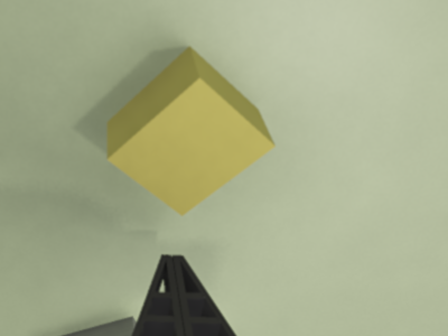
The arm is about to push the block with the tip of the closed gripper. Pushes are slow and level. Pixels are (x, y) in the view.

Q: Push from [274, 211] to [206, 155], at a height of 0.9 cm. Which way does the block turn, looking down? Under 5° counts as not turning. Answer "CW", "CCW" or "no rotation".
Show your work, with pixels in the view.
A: In the view, it goes mostly left.
The center of mass is at [185, 133]. Projected to the push's height, it's at [186, 137].
The push's line passes through the center of mass.
Pushing left, through the center of mass, slides it with almost no turn.
Answer: no rotation
